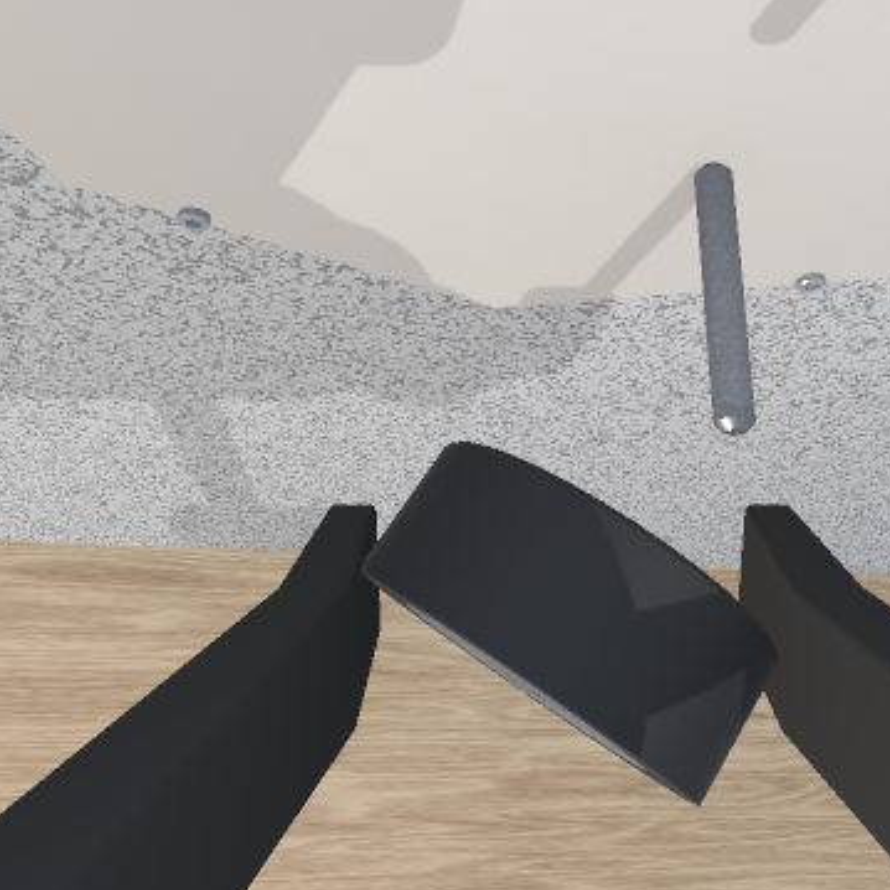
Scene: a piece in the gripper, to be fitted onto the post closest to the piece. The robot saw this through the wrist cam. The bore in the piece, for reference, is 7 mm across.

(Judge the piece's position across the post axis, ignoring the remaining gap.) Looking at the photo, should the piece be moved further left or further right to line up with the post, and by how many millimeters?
Further right, 18.0 mm
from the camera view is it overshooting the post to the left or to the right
to the left
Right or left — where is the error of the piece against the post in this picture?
Left
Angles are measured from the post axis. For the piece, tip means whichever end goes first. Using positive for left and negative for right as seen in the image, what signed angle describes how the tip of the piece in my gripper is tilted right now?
-33.2°
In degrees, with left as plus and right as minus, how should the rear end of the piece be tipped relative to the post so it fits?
-33.2°
